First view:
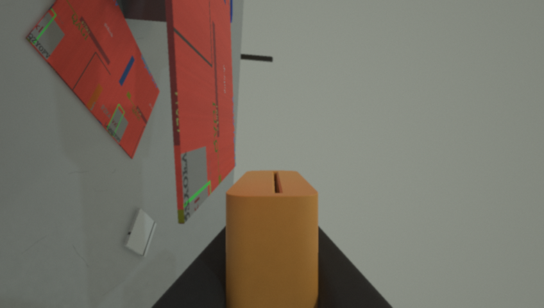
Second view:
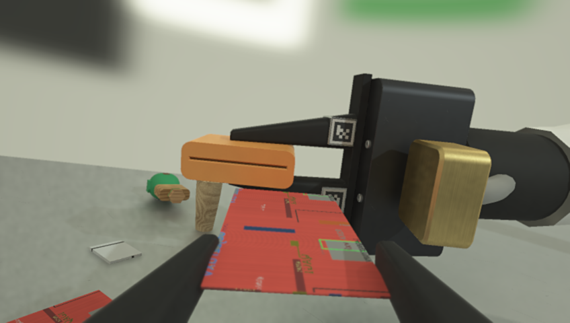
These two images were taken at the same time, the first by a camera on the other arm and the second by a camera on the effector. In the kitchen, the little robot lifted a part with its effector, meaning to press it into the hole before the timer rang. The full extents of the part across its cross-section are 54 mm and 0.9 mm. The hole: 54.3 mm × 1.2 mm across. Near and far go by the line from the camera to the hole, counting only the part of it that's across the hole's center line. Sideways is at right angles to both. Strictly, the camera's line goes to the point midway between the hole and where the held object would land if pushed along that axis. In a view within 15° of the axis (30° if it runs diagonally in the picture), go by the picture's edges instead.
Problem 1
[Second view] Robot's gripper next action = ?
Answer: Swing the part's tail end 4.4 deg left, pivoting on its tip. Move the part 30.0 mm left and 5.6 mm toward the camera. Then slide it straight in.
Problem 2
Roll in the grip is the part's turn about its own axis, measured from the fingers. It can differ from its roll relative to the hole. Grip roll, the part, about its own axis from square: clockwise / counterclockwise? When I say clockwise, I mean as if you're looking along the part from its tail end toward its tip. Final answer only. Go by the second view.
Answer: clockwise
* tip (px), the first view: (218, 183)
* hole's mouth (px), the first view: (275, 178)
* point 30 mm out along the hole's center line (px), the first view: (276, 86)
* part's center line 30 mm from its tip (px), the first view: (213, 49)
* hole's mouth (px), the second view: (237, 163)
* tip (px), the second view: (284, 192)
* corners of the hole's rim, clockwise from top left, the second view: (191, 157), (284, 166), (284, 168), (191, 159)
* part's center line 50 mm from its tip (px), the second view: (290, 233)
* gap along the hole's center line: 2.1 mm
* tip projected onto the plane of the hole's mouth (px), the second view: (284, 191)
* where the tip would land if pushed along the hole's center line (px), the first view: (218, 192)
